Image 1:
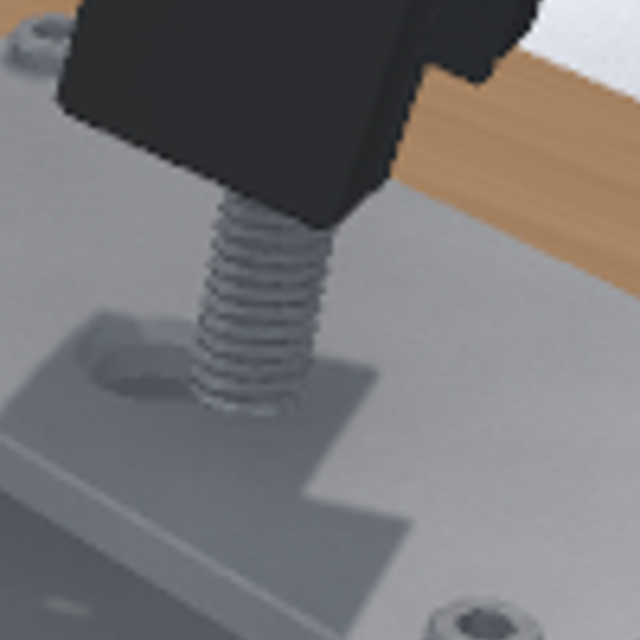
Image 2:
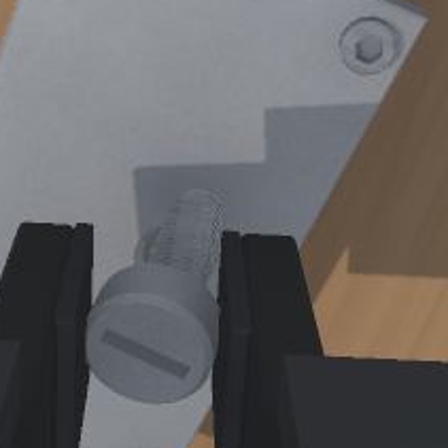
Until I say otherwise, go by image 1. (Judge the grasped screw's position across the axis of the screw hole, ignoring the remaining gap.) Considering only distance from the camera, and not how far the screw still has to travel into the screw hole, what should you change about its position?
Move it farther from the camera
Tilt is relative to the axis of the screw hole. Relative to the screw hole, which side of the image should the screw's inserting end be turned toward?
Right
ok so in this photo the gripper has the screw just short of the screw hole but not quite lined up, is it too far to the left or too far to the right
too far to the right
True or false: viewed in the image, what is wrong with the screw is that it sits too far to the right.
True
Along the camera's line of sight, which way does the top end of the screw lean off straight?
Away from the camera
